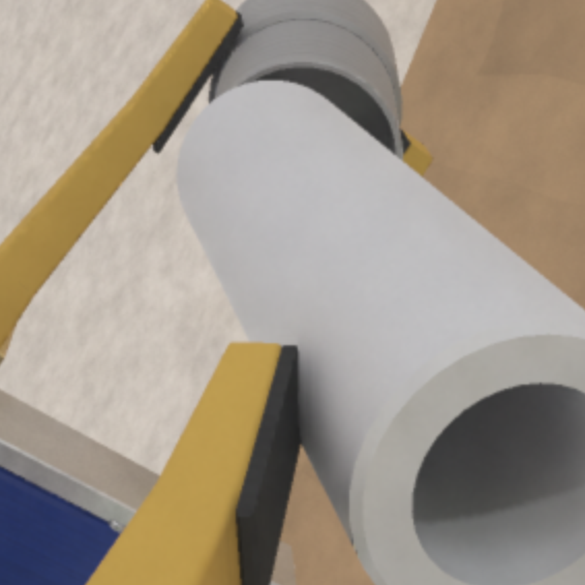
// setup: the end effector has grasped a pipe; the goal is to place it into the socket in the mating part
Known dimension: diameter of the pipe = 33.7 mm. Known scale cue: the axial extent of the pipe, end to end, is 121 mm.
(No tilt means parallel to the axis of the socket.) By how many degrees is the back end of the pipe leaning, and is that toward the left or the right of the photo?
13°, toward the right.
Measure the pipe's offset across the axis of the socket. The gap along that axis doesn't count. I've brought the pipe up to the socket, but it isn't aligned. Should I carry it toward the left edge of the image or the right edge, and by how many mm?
The right edge, 6 mm
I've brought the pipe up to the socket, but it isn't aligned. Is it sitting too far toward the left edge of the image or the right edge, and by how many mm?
The left edge, 6 mm
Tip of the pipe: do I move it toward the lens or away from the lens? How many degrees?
Toward the lens, 8°
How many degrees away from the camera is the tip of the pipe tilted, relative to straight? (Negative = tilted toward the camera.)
8°
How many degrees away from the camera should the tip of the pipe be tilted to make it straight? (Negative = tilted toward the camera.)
-8°
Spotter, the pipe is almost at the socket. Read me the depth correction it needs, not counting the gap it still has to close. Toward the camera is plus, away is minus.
+1 mm
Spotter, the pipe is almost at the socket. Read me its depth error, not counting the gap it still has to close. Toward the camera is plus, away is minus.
-1 mm
